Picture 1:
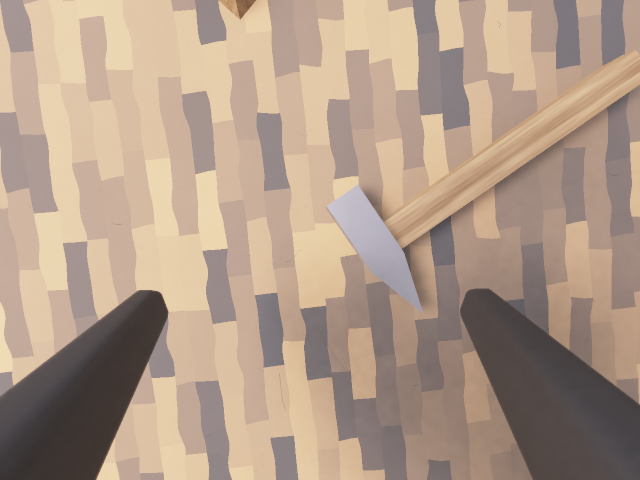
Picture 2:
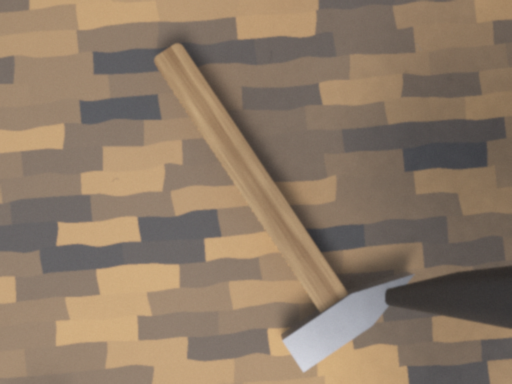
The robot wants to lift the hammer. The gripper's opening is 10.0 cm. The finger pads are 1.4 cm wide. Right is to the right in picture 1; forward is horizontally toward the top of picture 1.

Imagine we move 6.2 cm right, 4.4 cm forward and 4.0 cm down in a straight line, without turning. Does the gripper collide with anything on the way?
No.
